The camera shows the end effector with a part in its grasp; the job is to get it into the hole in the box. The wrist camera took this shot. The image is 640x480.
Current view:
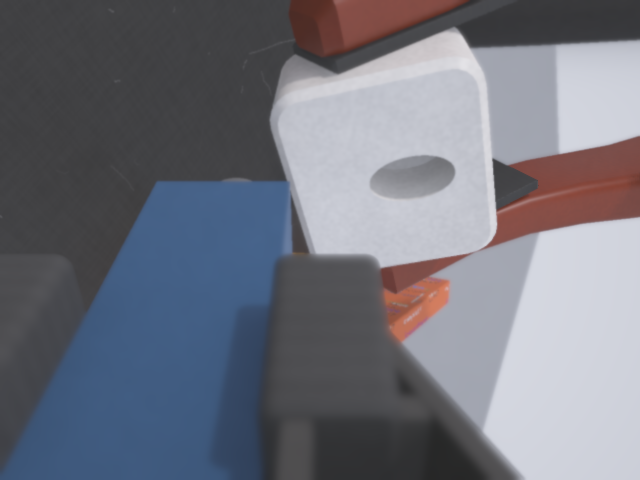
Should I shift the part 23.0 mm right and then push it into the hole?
Not yet. Tilt the part's rear end 4 degrees farther from the camera, pivoting on its tip. Turn it 13 degrees counterclockwise, as seen from its rear end. Then make that move, and slide it straight in.
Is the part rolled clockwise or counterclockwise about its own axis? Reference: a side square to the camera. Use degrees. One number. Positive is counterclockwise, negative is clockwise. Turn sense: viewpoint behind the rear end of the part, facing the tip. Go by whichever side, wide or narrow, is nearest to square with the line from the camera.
17
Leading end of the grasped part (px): (237, 188)
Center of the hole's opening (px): (411, 178)
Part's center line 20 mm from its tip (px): (212, 279)
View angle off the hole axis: 31 degrees
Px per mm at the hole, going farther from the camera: 6.6
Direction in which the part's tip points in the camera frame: [0.00, -0.54, 0.84]
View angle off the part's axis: 28 degrees
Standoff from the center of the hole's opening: 3.4 mm
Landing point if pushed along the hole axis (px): (240, 175)
